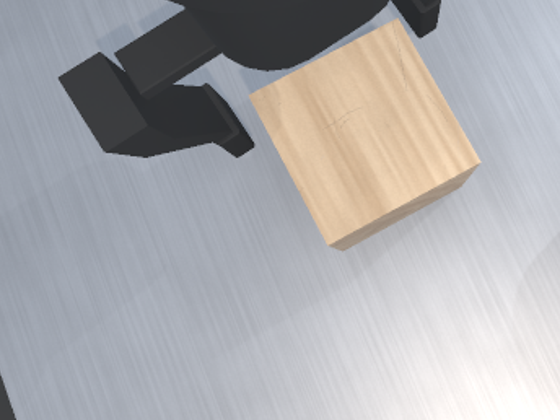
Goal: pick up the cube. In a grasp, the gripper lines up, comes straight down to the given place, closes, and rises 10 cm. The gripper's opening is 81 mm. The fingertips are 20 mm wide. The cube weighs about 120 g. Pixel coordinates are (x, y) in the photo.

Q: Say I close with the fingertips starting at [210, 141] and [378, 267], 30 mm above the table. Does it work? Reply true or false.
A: false
